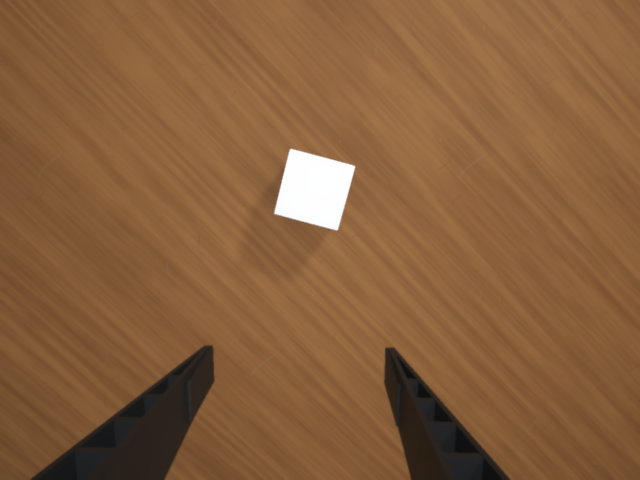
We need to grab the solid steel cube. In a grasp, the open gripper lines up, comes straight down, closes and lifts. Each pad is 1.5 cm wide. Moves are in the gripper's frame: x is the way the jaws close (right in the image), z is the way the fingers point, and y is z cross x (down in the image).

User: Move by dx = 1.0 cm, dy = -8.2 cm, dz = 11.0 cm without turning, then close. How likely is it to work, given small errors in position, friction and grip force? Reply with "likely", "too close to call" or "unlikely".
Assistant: too close to call

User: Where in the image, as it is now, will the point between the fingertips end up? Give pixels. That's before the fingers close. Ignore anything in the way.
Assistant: (325, 161)
